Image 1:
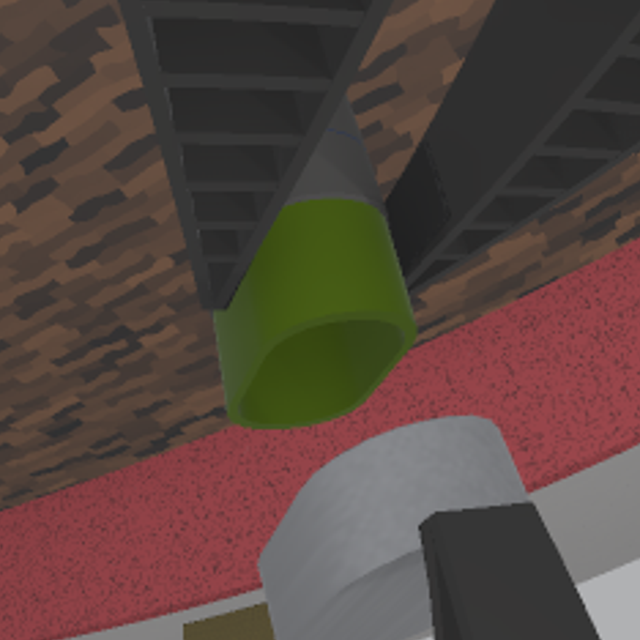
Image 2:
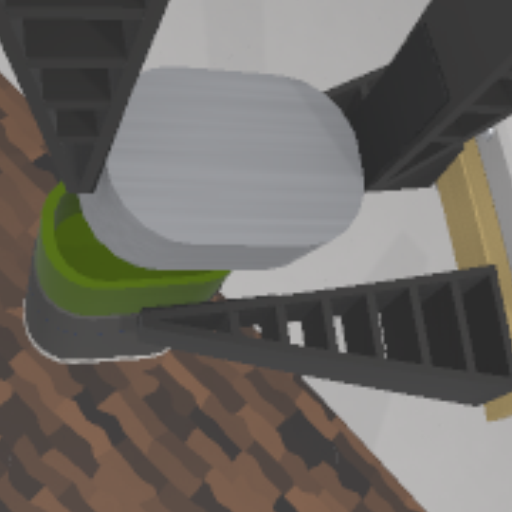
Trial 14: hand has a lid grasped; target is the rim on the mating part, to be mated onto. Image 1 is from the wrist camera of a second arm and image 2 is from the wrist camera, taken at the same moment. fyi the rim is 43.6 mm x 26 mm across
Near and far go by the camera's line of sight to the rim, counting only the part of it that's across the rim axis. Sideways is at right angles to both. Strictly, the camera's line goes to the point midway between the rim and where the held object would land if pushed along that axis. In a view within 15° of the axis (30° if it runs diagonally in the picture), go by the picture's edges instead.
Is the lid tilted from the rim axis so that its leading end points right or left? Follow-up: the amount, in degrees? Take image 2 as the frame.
left, 11 degrees
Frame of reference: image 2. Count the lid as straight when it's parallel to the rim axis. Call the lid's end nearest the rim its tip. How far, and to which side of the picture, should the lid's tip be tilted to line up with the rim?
11° to the right
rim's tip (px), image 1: [317, 378]
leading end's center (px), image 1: [373, 507]
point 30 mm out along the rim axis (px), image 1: [347, 557]
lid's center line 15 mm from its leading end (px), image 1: [403, 600]
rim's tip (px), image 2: [146, 225]
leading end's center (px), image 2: [204, 187]
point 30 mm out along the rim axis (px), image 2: [175, 161]
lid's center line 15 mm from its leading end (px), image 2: [240, 156]
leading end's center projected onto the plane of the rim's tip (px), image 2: [177, 235]
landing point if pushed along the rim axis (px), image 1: [345, 360]
